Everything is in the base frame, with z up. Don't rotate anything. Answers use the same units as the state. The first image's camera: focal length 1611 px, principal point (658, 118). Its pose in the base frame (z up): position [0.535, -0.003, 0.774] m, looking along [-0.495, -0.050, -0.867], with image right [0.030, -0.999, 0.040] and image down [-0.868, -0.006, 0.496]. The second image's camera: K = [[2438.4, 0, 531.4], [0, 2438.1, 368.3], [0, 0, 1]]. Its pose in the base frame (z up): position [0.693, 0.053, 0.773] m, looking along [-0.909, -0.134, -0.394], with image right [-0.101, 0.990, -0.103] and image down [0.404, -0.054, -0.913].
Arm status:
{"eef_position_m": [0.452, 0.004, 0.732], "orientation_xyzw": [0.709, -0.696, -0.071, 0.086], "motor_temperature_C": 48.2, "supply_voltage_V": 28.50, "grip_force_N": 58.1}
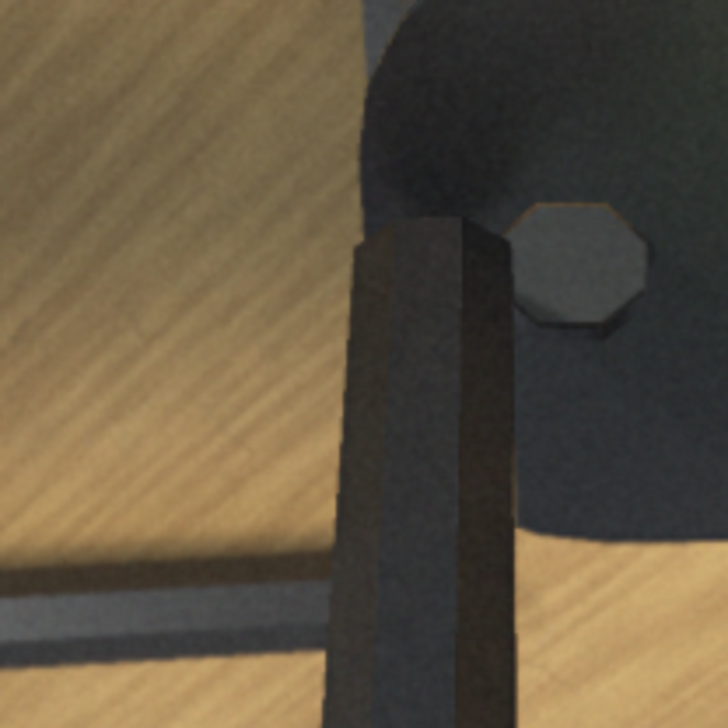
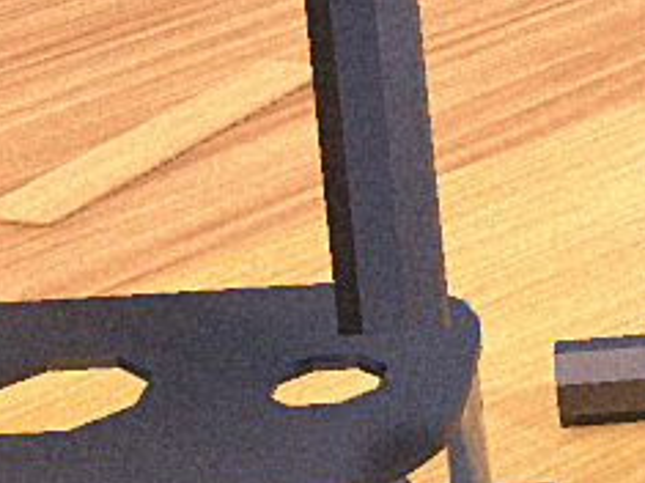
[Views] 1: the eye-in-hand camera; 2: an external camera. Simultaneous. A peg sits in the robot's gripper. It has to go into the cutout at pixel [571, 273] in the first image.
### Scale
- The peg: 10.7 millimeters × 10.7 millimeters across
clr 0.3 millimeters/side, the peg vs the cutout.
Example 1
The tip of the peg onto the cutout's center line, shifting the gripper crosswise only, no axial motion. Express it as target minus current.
[-0.006, -0.009, 0.000]
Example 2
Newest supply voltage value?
28.50 V
